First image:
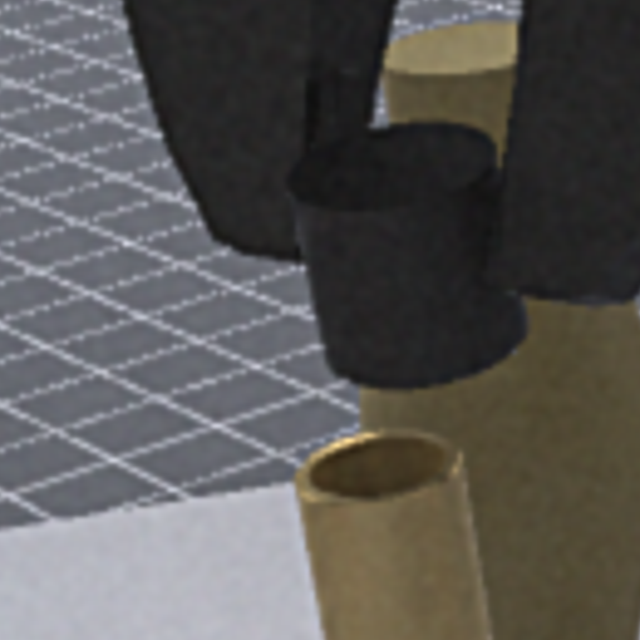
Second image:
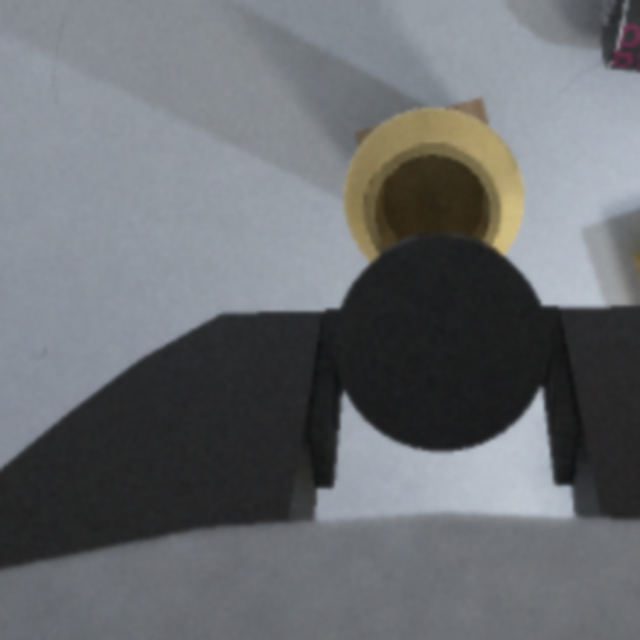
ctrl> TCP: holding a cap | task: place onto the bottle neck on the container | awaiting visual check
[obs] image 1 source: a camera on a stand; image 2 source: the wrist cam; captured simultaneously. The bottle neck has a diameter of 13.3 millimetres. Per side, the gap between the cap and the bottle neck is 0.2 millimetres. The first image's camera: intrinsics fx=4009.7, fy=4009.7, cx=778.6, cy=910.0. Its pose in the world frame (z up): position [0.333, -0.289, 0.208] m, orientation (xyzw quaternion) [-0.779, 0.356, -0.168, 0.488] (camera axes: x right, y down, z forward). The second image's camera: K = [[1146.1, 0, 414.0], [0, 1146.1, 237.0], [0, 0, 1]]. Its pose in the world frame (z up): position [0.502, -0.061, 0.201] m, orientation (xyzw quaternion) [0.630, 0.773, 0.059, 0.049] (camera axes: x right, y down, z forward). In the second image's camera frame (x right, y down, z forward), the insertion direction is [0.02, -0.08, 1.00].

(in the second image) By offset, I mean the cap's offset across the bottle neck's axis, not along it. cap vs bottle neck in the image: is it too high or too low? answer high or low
low
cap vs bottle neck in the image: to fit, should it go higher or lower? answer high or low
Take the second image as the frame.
high
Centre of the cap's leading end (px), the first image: (427, 343)
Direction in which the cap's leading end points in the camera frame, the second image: [0.02, -0.04, 1.00]
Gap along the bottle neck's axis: 6.2 mm
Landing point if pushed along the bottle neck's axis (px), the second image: (440, 312)
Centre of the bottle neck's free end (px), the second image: (432, 212)
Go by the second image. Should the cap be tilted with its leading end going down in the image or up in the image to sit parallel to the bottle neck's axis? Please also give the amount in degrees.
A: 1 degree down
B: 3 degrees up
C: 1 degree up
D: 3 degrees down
B
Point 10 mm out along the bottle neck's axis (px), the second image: (432, 220)
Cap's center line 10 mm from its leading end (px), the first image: (404, 228)
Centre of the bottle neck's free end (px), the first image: (377, 466)
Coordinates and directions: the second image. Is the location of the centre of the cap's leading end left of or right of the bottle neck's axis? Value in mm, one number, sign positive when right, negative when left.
+0.8
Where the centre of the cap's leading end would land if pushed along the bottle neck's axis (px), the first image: (439, 415)
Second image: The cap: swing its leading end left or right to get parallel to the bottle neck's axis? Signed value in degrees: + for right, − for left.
0
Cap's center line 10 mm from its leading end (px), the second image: (441, 336)
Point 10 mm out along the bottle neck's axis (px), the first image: (356, 348)
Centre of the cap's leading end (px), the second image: (441, 322)
